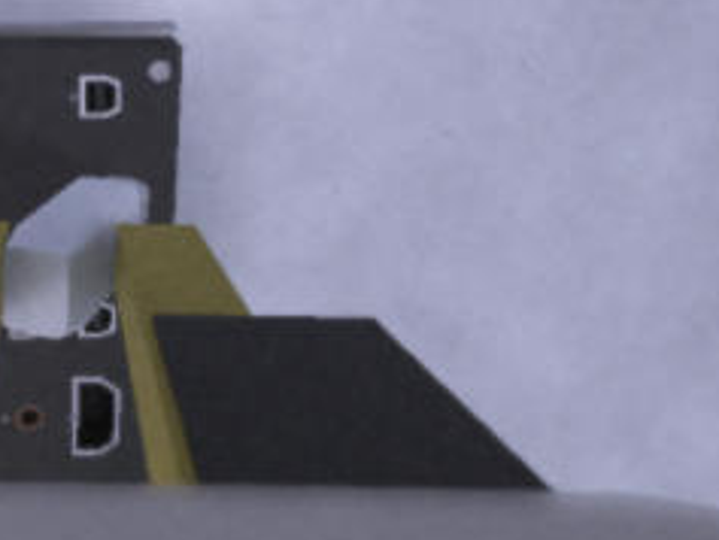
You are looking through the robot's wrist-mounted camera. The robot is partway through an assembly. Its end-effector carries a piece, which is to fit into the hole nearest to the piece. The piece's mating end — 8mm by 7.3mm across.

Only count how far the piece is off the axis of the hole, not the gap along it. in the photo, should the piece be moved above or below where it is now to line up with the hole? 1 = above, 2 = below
1

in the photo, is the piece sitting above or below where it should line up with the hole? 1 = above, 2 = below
2

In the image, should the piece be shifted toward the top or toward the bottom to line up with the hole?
Toward the top

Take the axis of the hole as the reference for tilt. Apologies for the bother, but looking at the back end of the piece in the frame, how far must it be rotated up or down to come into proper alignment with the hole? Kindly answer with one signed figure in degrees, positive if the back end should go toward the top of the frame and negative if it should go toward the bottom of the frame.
-2°

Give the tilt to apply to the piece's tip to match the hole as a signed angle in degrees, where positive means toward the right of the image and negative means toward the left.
-22°

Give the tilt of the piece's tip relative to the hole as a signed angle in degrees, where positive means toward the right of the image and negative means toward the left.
+22°
